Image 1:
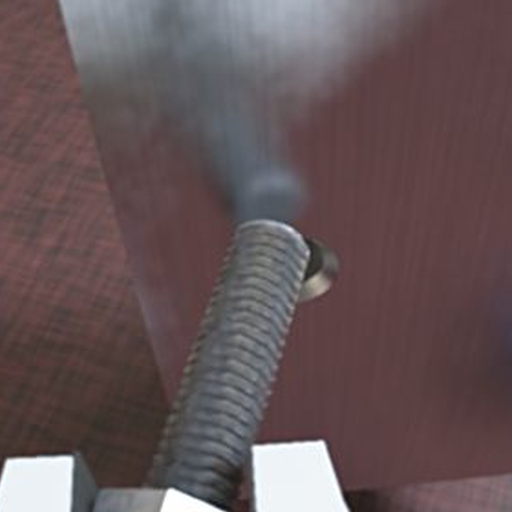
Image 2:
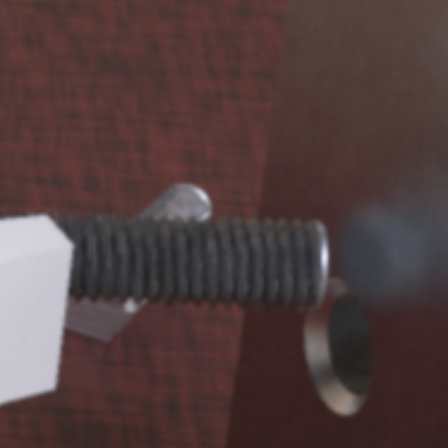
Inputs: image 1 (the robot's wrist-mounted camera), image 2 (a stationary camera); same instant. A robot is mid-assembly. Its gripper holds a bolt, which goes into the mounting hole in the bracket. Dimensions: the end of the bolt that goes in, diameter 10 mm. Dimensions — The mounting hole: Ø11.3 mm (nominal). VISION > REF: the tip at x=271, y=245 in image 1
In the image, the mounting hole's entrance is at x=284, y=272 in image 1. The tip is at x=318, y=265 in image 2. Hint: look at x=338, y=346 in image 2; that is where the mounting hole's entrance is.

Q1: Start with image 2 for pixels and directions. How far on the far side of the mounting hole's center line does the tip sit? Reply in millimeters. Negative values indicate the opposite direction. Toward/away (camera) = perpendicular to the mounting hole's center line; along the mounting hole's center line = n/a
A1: -3.4

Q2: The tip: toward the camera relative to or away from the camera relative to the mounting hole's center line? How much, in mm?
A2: toward, 3.4 mm

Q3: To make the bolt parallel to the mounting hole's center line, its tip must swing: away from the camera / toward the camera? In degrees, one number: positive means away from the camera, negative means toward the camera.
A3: 16

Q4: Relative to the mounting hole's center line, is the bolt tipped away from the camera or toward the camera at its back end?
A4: away

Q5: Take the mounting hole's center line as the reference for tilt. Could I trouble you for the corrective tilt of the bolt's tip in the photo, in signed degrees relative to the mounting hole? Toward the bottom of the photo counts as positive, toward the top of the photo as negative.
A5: -9°

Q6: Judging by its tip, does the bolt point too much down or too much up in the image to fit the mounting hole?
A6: down

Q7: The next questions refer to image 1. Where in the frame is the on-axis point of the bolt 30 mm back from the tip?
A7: x=201, y=461

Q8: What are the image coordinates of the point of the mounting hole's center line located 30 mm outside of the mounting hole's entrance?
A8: x=304, y=476

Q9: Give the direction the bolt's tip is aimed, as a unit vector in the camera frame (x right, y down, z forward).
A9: [0.26, -0.82, 0.52]

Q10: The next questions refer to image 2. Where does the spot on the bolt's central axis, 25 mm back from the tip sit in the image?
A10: x=86, y=257

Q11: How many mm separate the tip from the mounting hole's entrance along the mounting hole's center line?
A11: 3.0 mm

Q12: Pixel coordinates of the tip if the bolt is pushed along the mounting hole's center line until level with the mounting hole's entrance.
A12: x=343, y=263

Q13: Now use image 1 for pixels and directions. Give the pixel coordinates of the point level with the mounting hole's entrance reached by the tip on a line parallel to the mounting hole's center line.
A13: x=269, y=227

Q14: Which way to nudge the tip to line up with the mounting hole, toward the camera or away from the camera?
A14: away

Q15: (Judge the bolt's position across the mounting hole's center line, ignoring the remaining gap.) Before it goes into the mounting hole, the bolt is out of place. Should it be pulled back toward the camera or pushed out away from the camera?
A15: Pushed out
